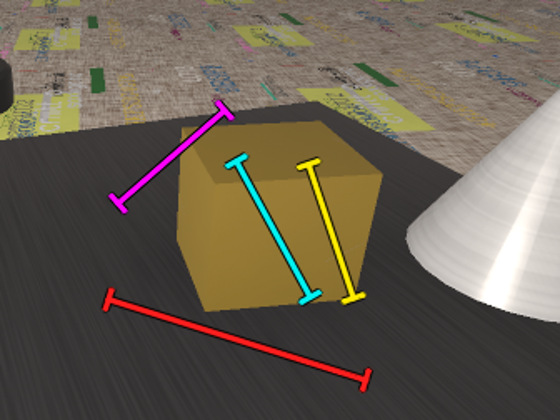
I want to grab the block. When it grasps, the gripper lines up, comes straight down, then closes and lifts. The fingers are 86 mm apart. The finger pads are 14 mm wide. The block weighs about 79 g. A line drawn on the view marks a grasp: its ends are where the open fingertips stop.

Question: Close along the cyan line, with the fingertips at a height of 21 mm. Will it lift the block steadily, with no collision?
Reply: Yes
